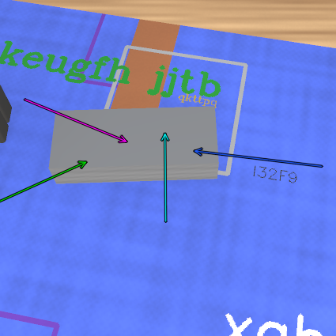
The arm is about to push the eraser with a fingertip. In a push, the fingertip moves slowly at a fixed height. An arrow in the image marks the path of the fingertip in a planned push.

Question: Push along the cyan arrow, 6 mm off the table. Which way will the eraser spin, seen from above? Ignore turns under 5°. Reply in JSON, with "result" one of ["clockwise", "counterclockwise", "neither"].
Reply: {"result": "counterclockwise"}
